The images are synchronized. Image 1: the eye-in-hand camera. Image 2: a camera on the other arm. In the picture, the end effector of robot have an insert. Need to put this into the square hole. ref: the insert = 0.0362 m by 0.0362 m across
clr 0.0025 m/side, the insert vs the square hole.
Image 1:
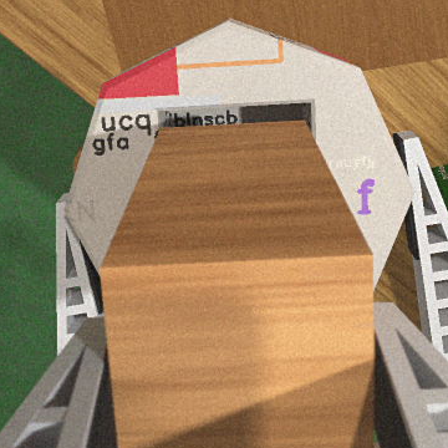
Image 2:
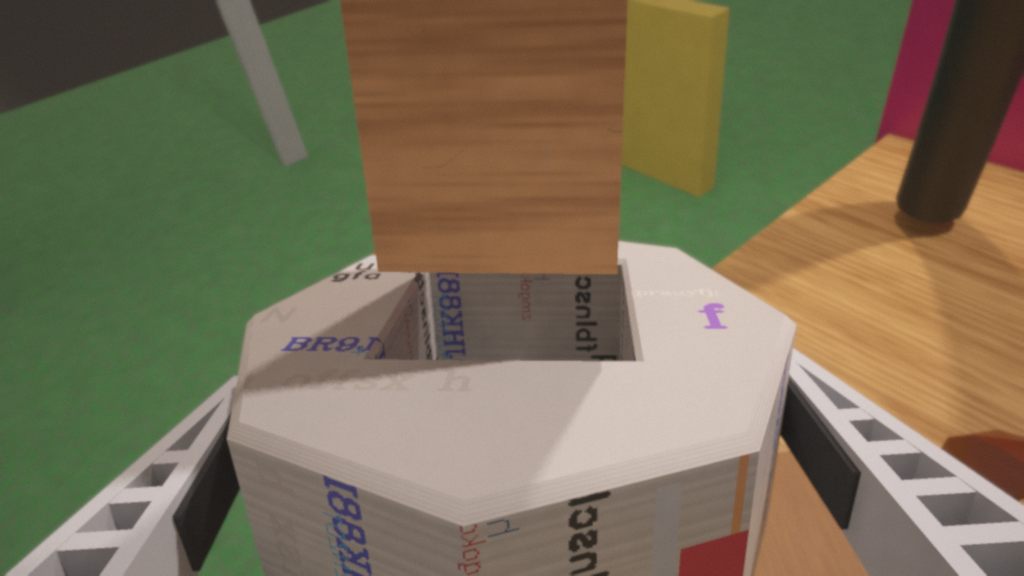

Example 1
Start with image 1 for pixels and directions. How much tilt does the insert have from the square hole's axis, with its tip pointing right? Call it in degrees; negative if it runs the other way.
-1
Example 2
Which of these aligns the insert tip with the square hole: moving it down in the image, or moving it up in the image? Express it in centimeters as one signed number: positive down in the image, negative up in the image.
0.01
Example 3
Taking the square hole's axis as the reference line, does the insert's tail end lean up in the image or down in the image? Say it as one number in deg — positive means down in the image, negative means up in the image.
2
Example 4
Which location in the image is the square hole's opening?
(238,182)
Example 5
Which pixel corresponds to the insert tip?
(236,193)
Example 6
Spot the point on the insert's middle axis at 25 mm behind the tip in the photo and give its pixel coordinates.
(237,222)
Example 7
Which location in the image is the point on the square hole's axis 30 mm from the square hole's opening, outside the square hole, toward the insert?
(237,210)
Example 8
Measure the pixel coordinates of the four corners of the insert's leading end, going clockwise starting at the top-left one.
(160,127), (304,120), (308,256), (170,263)
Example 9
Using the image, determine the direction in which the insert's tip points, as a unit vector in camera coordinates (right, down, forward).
[0.01, -0.28, 0.96]
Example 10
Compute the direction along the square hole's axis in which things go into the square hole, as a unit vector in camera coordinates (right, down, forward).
[0.03, -0.24, 0.97]
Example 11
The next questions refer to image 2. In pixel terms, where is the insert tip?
(508,230)
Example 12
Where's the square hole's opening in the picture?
(514,301)
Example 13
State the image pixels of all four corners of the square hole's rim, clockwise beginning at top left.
(428,261), (621,260), (636,358), (371,356)
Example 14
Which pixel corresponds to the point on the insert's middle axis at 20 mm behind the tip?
(503,114)
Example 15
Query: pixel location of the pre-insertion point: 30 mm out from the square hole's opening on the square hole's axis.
(505,135)
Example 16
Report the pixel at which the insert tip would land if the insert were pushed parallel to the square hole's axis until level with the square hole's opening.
(511,301)
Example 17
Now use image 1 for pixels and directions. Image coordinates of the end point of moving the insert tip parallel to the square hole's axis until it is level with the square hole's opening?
(236,182)
